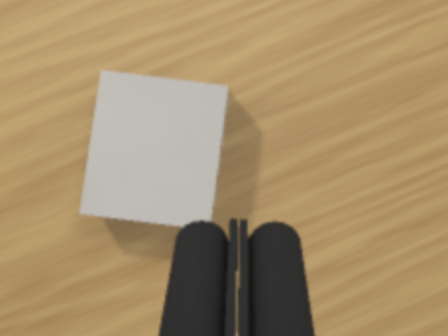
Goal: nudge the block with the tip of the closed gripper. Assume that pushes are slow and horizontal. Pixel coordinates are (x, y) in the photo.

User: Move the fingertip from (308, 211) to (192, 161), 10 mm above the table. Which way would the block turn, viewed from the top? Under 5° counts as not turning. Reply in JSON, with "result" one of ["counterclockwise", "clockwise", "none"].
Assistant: {"result": "none"}
